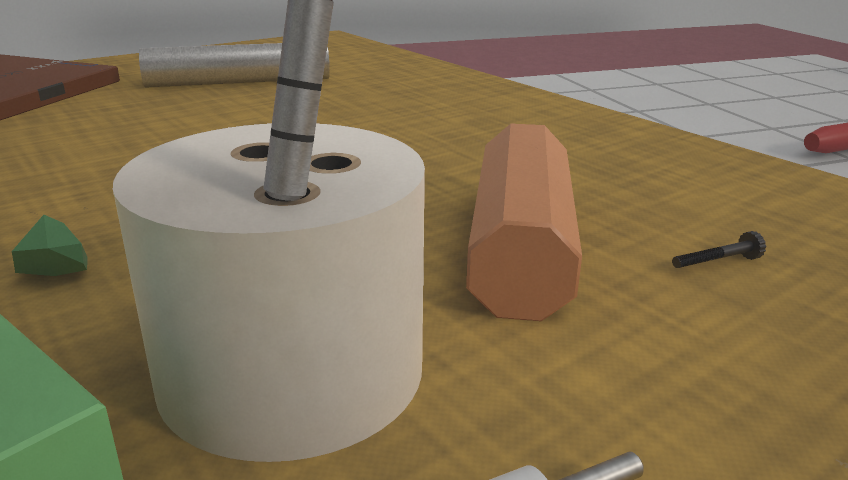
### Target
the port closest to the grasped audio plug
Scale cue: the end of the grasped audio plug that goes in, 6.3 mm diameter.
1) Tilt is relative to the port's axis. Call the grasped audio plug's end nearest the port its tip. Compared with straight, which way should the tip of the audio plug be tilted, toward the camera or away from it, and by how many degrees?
Away from the camera, 11.1°
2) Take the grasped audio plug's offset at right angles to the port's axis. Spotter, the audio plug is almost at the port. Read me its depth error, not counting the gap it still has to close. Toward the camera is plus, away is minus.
+3.6 mm
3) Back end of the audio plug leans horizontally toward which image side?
Right
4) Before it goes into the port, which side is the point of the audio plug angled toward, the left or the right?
It's angled toward the left.
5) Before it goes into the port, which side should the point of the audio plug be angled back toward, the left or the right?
It should be angled back toward the right.
